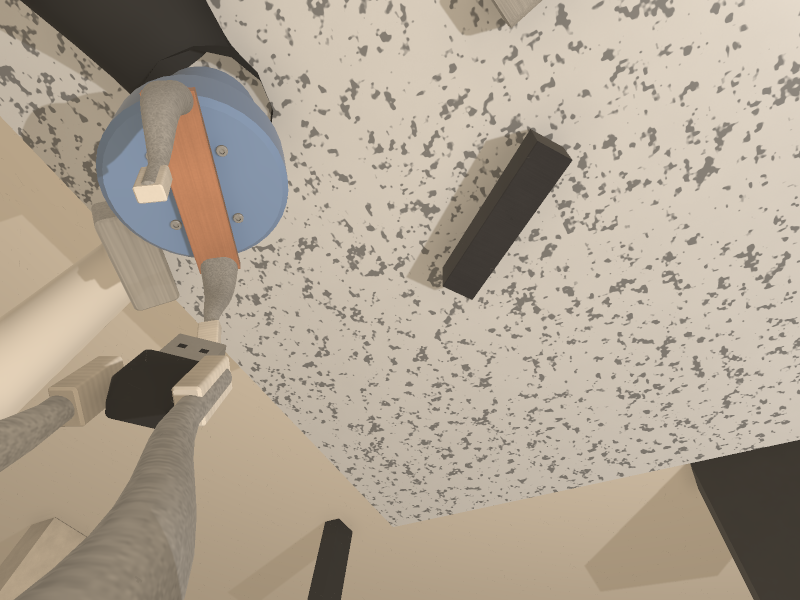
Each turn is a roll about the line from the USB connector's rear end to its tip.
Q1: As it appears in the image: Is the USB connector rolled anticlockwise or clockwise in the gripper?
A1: Clockwise

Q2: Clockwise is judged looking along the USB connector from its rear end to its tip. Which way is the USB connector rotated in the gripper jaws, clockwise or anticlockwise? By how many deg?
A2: Clockwise, 15°
